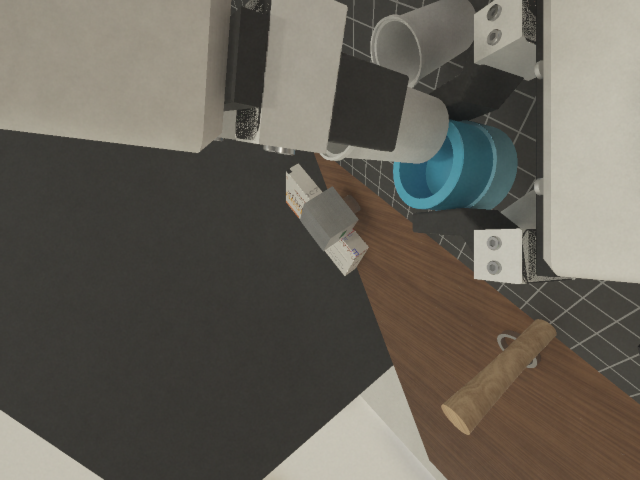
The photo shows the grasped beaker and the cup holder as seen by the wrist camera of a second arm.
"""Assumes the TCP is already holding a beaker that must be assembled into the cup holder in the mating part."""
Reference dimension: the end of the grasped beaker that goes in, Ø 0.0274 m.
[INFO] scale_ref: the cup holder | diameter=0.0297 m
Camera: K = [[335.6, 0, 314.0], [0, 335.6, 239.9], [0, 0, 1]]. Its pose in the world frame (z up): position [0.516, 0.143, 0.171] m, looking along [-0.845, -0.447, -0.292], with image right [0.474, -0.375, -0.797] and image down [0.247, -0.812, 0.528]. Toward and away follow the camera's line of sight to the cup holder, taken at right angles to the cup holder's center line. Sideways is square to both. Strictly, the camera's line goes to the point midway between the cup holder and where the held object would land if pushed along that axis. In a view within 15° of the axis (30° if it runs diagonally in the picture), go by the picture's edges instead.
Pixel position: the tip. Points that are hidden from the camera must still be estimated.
(421, 130)
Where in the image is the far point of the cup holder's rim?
(400, 158)
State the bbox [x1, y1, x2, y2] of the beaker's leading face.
[399, 96, 448, 163]
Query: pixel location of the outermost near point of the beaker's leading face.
(446, 134)
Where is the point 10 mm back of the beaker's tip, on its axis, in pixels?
(404, 126)
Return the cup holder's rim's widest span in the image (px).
72 px
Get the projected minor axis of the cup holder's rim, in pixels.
52 px
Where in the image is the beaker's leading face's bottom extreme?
(413, 163)
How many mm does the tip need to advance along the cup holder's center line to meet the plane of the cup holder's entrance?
1 mm
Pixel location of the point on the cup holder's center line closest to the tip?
(422, 163)
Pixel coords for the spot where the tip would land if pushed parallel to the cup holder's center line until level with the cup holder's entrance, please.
(423, 131)
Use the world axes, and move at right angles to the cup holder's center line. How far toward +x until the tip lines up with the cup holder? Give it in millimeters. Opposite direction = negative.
+4
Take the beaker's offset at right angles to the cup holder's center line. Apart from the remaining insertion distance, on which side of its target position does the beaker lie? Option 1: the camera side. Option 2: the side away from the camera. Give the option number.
2
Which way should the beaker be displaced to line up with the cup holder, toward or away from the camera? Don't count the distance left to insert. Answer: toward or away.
toward
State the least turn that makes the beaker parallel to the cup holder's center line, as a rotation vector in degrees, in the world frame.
[0, 0, 0]
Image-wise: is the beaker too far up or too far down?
Too far up
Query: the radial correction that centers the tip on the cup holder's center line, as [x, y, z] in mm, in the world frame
[3.6, -11.3, 7.4]
